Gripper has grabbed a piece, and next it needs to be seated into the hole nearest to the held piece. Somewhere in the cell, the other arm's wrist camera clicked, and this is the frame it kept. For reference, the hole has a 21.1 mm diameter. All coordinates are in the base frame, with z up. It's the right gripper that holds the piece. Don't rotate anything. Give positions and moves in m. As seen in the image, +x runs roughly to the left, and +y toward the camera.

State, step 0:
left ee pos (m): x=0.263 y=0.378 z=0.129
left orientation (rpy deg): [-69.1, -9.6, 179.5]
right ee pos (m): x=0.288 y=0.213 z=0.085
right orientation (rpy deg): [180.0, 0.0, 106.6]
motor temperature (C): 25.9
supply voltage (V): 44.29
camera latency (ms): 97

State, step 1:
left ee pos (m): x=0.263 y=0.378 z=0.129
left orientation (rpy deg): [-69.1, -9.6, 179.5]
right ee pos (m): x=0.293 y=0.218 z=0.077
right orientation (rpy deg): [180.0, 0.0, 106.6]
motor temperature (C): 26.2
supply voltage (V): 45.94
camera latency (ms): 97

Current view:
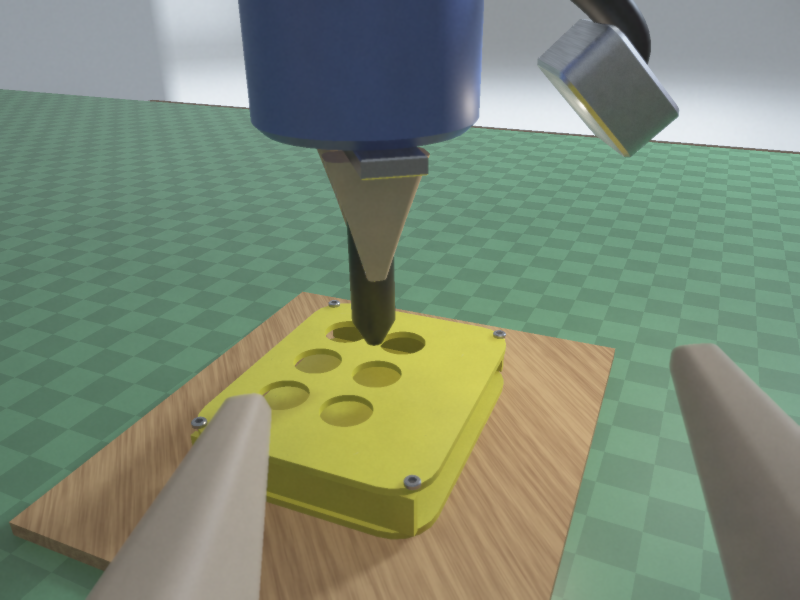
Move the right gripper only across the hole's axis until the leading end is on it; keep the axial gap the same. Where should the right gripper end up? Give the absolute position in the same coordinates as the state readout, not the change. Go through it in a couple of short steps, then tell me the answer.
Now at x=0.293 y=0.218 z=0.077
Move by x=-0.001 y=0.001 z=0.000
x: 0.293 - 0.001 = 0.292
y: 0.218 + 0.001 = 0.219
z: 0.077 + 0.000 = 0.077
Answer: x=0.292 y=0.219 z=0.077
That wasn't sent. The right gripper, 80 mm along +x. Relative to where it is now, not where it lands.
x=0.080 y=0.000 z=0.000
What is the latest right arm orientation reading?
[180.0, 0.0, 106.6]
